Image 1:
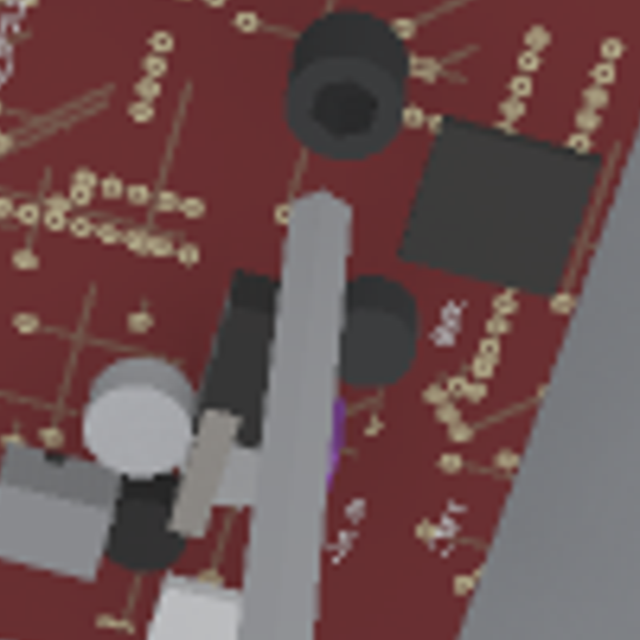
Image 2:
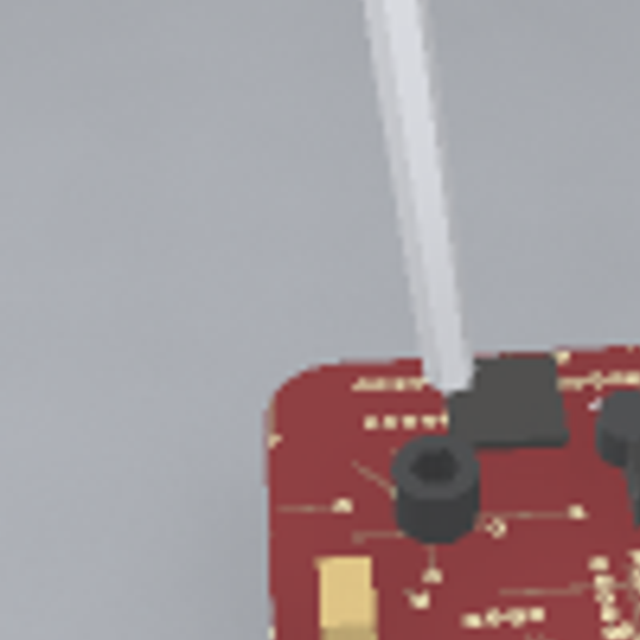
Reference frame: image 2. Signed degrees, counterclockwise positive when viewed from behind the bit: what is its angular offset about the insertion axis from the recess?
+10
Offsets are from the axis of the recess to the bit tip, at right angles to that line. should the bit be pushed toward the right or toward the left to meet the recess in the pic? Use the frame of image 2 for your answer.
toward the left
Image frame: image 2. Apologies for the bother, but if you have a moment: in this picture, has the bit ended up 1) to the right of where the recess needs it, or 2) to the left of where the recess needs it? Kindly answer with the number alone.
1
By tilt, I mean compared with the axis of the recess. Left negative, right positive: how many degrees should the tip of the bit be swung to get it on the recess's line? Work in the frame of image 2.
-6°
